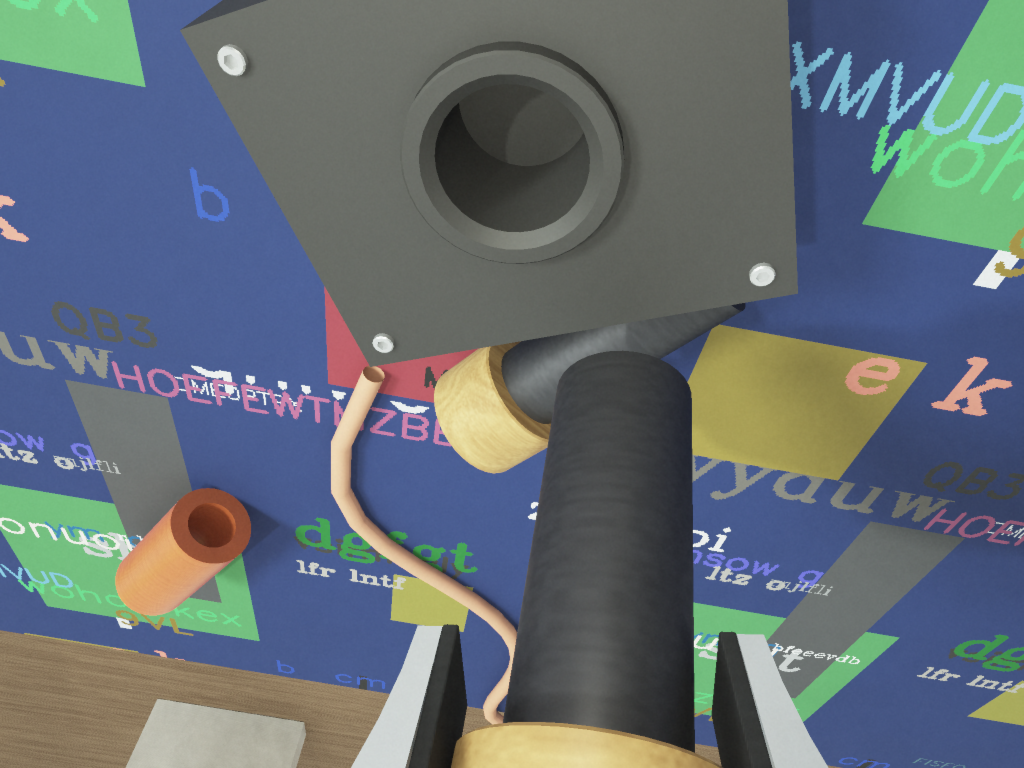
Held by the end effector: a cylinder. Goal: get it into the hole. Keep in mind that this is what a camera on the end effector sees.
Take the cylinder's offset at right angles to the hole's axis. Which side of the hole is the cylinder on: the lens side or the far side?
the far side
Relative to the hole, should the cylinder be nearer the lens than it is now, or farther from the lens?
Nearer
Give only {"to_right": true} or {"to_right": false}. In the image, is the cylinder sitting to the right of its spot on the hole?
{"to_right": true}
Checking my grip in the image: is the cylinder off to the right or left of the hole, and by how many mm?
Right, 20 mm
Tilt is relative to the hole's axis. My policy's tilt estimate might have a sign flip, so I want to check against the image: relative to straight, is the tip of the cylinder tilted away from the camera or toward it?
The tip is tilted toward the camera.
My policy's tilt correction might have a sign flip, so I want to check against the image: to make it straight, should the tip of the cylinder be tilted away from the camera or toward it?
The tip should be tilted away from the camera.
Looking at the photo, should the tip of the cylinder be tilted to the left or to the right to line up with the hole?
To the left.
